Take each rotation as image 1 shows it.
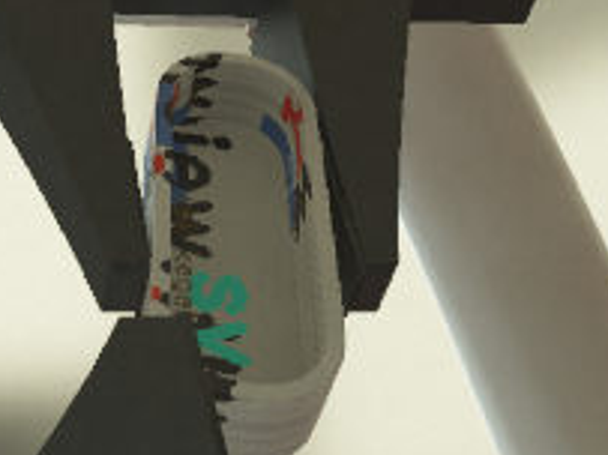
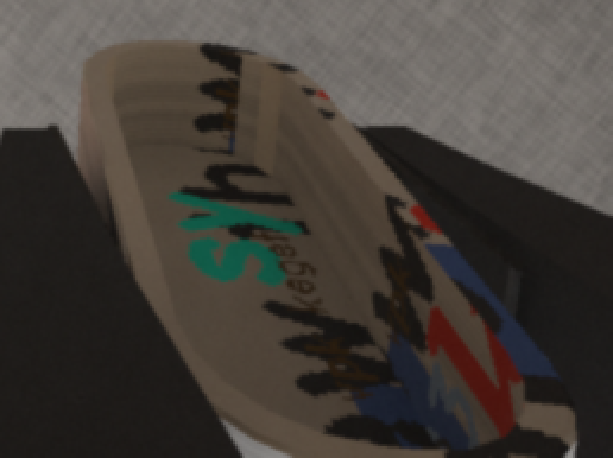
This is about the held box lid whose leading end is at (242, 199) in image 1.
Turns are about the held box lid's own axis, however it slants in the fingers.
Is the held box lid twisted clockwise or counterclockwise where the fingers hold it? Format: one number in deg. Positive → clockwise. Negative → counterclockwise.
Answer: 8.8
